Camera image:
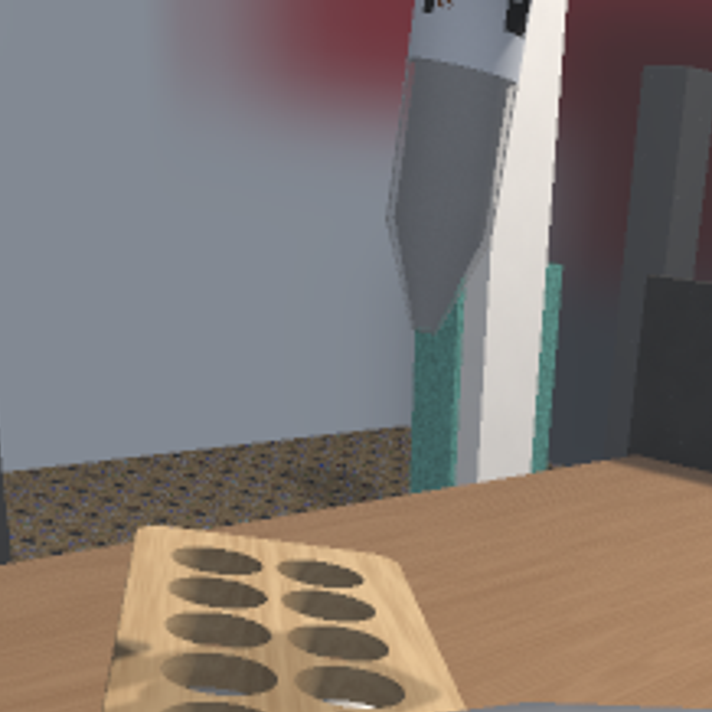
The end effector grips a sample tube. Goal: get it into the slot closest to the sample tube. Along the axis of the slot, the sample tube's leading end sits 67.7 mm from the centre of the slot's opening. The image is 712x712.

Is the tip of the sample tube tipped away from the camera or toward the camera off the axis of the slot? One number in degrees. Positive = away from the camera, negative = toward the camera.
0.0
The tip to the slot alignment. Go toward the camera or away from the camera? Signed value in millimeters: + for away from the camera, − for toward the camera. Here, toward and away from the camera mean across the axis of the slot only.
-1.8
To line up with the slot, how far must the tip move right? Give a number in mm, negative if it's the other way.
-8.2
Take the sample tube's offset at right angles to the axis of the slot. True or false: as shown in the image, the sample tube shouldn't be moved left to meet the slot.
False
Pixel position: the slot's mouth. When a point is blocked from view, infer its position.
[338, 642]
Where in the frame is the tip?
[423, 331]
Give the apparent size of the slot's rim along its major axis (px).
103
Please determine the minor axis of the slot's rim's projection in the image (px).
34
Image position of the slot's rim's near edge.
[335, 659]
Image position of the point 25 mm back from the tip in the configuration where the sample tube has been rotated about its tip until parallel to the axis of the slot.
[443, 196]
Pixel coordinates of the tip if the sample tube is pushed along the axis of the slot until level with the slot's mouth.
[375, 645]
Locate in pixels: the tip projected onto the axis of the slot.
[382, 323]
